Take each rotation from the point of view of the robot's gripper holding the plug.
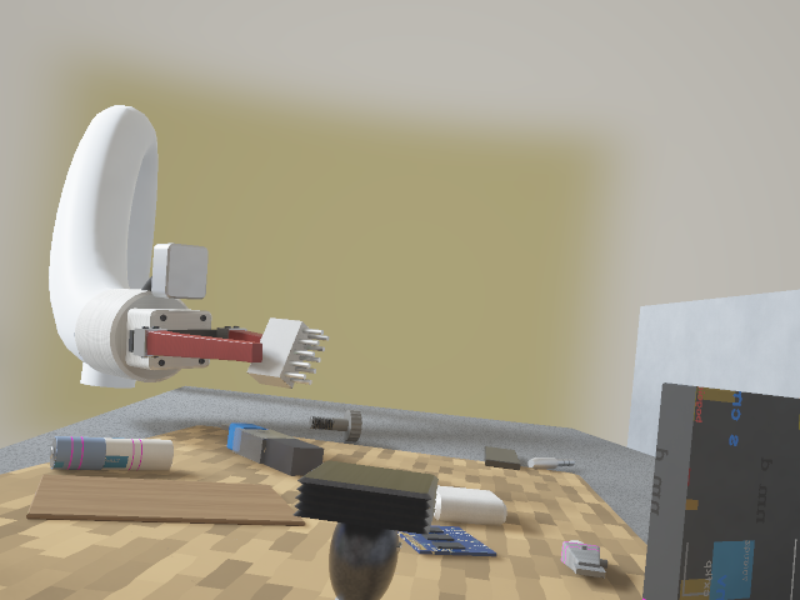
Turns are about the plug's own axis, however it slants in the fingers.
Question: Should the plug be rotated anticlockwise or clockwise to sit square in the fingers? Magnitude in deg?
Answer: Clockwise, 31°
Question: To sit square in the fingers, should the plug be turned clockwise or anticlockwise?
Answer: Clockwise
